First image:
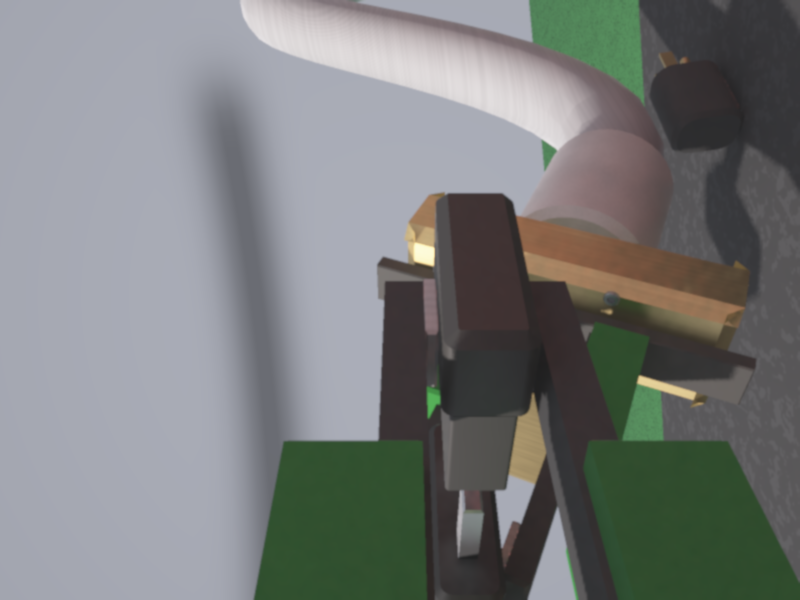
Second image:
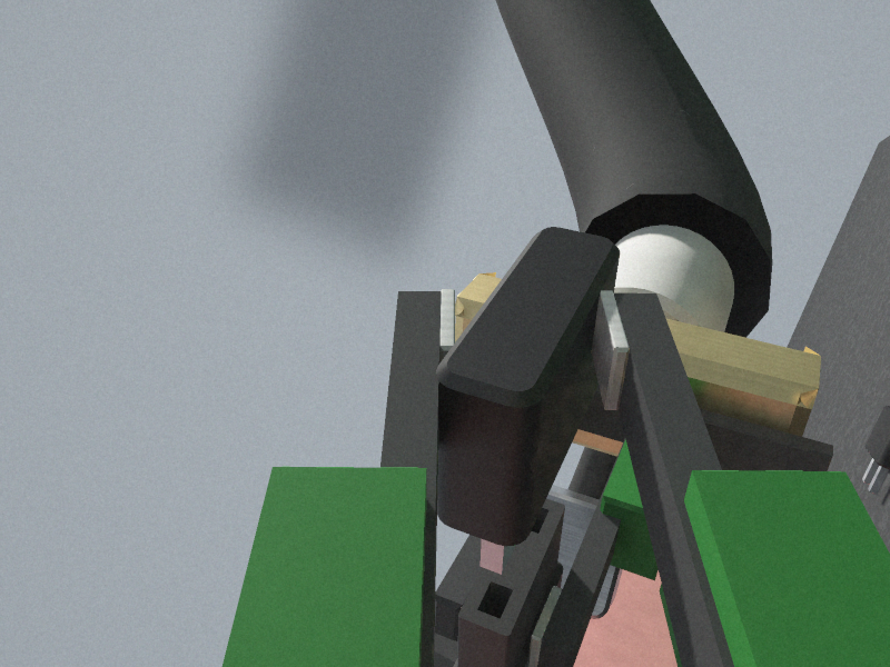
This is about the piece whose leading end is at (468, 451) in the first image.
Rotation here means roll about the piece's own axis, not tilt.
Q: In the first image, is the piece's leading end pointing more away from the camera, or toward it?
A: toward
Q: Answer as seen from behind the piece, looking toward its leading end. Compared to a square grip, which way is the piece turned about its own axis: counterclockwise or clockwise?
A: clockwise
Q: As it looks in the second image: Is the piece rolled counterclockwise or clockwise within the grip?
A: clockwise
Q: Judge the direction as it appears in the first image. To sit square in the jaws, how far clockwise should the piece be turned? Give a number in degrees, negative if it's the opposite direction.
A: 24
